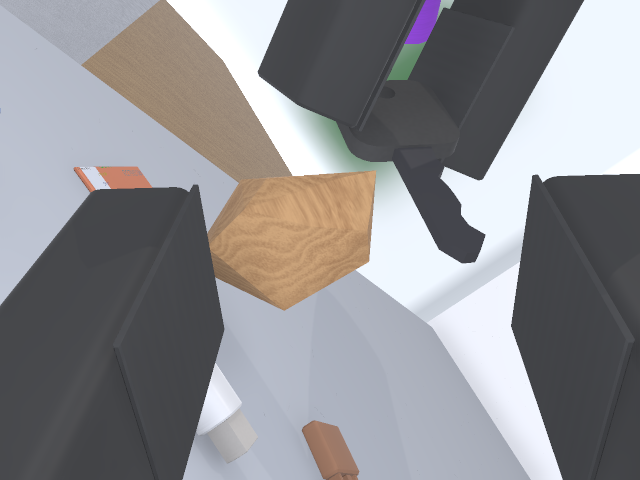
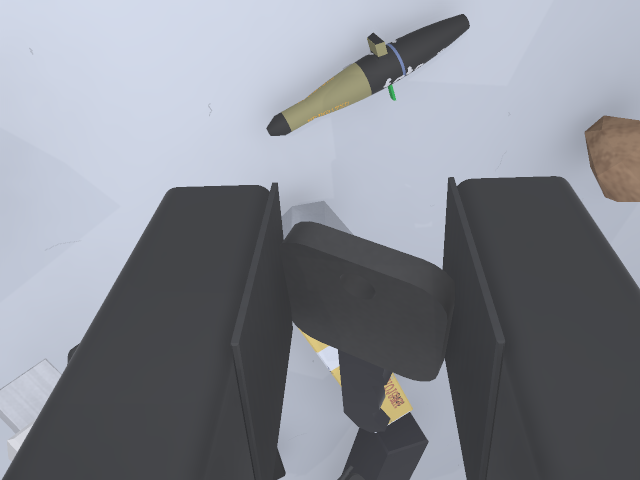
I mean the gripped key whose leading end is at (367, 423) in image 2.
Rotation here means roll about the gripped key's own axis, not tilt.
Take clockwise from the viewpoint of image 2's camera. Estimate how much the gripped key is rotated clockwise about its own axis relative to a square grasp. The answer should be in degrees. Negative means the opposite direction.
+25.7

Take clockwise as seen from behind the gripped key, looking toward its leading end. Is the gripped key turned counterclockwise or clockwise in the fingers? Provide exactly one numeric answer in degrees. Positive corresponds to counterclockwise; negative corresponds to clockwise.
-25.7

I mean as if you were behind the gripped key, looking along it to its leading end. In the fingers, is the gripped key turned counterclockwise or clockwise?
Clockwise
